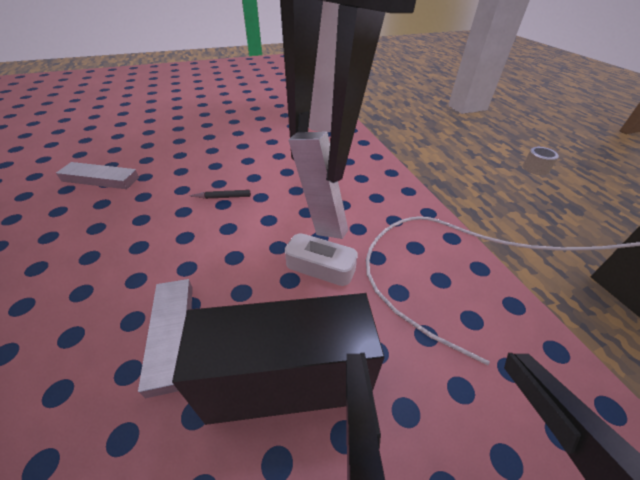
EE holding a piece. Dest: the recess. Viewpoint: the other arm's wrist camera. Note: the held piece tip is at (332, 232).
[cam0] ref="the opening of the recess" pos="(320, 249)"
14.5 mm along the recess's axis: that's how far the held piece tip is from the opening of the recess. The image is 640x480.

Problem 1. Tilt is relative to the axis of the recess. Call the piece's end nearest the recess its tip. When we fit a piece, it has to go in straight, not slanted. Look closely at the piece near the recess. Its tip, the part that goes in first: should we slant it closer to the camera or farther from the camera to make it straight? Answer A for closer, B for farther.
B
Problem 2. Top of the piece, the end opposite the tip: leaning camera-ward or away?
Away
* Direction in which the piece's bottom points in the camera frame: [0.22, 0.76, 0.61]
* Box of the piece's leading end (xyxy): [317, 227, 347, 239]
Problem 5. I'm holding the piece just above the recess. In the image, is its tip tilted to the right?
Yes
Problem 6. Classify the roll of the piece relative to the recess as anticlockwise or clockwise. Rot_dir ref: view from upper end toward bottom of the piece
Clockwise
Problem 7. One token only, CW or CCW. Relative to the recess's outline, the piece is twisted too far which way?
CW
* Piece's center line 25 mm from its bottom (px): (326, 207)
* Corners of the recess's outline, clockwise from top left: (309, 240), (336, 248), (331, 258), (304, 249)
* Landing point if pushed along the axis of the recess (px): (331, 245)
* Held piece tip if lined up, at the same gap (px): (320, 236)
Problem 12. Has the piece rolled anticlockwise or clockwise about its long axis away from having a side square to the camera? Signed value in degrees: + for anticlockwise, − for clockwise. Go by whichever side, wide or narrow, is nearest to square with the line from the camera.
-36
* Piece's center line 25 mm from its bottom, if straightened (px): (333, 209)
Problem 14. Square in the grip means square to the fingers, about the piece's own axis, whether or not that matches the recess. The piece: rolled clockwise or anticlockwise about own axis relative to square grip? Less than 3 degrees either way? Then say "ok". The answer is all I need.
Anticlockwise
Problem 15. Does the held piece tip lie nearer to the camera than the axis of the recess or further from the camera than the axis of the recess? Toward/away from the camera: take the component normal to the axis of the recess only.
Further
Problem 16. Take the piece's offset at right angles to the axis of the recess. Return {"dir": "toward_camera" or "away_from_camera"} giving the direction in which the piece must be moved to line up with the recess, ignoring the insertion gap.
{"dir": "toward_camera"}
